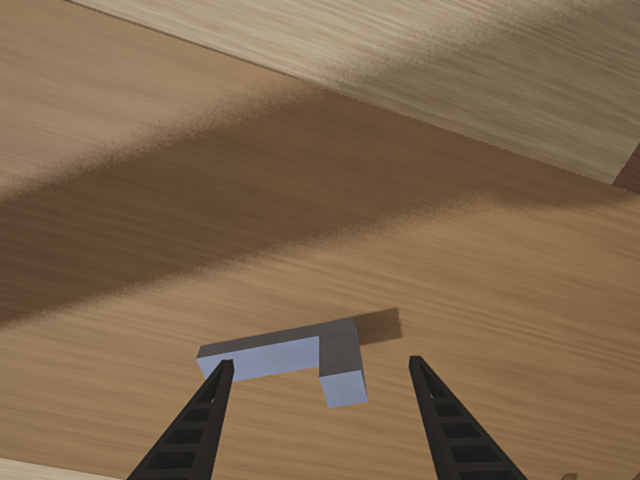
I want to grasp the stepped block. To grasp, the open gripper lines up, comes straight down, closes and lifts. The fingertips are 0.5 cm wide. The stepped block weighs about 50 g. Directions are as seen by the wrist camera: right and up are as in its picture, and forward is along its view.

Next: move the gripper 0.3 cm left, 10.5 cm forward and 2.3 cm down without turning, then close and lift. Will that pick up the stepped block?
Yes.

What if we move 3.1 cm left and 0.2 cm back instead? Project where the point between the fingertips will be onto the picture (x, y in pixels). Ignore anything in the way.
(231, 365)

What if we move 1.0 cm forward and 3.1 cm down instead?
(321, 438)
